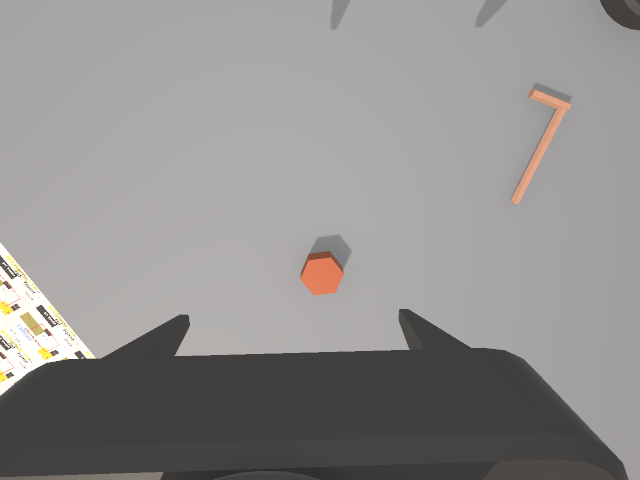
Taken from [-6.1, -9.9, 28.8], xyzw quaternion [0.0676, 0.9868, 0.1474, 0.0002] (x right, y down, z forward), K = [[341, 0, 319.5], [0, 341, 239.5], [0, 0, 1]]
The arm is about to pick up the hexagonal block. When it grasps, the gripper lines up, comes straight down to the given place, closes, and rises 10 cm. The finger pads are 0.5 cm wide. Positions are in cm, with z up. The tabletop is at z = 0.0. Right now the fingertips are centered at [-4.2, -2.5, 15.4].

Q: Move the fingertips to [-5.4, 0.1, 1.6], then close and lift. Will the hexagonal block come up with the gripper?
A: No

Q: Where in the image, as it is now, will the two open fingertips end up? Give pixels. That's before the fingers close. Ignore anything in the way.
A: [266, 260] and [375, 258]

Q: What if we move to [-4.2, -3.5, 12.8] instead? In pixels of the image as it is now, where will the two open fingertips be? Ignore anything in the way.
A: [202, 274] and [384, 269]

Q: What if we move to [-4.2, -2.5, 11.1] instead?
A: [216, 279] and [380, 275]

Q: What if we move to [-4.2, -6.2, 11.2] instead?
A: [199, 214] and [374, 211]

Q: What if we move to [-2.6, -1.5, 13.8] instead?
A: [173, 324] and [360, 319]
